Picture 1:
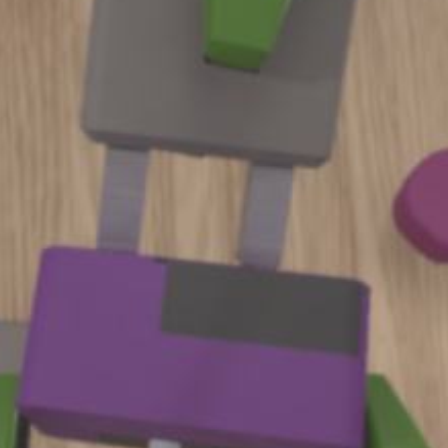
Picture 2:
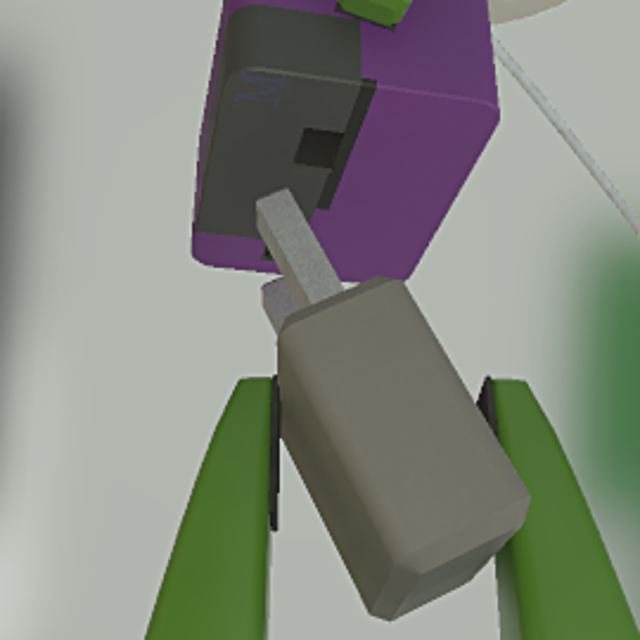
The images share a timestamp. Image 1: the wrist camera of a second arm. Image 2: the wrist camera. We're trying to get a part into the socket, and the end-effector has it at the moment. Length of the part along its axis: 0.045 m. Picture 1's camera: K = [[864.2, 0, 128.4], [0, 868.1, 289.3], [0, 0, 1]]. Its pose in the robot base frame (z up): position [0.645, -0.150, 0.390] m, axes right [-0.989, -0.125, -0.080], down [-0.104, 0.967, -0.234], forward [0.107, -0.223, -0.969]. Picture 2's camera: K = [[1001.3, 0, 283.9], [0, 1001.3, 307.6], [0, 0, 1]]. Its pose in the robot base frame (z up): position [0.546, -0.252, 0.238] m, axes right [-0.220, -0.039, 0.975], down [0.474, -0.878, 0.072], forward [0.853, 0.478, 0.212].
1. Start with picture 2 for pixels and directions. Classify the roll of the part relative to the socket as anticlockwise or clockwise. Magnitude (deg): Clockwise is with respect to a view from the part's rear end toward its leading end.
Anticlockwise, 12°
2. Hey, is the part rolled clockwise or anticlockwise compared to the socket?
Anticlockwise
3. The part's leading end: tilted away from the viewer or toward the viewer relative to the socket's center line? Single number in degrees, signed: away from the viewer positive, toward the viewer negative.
-4
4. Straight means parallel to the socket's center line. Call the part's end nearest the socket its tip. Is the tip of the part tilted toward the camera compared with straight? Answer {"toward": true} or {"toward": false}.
{"toward": true}
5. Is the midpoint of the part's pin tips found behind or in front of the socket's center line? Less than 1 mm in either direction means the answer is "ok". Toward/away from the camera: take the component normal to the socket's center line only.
ok
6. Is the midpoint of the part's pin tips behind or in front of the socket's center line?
In front
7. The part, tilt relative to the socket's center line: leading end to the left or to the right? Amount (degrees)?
Left, 27°
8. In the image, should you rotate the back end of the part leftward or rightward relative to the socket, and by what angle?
Leftward, 27°
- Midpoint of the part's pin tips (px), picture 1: (187, 258)
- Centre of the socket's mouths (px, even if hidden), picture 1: (181, 302)
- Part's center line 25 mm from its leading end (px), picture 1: (209, 91)
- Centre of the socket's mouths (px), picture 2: (300, 202)
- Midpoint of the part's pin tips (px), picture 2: (272, 250)
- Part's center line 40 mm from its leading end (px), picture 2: (425, 536)
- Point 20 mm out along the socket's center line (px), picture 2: (298, 338)
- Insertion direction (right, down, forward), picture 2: [0.02, -0.87, 0.49]
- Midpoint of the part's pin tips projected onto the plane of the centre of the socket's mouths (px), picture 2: (273, 199)
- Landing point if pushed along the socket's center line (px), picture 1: (181, 308)
